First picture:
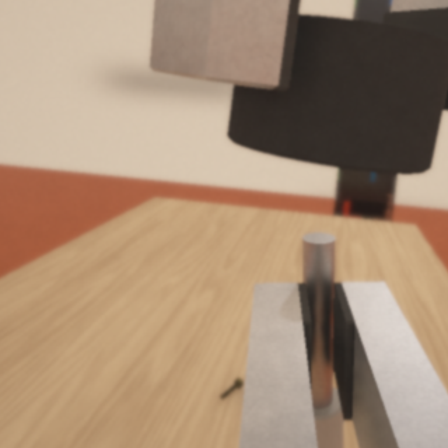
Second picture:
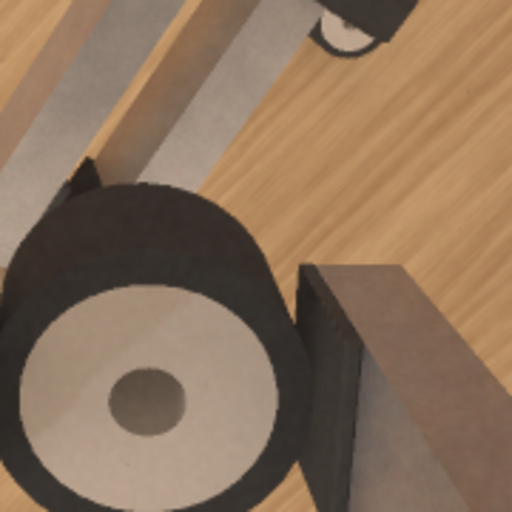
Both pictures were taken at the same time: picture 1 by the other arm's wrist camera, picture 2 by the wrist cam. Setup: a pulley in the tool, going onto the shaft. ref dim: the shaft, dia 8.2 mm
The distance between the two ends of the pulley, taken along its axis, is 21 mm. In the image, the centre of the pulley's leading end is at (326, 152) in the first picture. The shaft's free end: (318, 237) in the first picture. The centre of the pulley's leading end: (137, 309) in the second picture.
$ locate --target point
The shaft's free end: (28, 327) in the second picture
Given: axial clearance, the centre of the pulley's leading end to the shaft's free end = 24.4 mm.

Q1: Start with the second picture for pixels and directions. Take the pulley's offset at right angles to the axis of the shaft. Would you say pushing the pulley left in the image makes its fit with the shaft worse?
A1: No

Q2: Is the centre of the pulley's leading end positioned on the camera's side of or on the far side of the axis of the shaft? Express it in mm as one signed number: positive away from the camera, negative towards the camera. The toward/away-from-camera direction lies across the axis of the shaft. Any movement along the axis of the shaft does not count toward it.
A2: -15.5

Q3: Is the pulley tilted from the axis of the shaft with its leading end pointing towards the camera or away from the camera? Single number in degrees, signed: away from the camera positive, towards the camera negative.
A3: 5

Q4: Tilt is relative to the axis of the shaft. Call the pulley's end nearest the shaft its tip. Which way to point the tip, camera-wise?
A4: Toward the camera.

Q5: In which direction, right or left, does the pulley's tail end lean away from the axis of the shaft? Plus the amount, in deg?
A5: left, 7°

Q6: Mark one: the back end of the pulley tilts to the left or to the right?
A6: left

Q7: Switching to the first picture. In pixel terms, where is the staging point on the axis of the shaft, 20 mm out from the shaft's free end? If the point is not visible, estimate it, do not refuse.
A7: (319, 157)

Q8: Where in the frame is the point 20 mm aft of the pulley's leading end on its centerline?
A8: (344, 43)

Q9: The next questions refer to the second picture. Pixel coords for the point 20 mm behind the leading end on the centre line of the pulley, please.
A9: (147, 398)

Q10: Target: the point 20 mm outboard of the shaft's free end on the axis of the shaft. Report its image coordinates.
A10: (39, 408)

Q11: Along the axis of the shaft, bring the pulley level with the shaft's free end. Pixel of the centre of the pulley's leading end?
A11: (108, 224)

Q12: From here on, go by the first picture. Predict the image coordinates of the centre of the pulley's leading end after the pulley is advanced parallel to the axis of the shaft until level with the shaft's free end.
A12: (324, 276)

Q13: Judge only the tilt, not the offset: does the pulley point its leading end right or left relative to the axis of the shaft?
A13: left
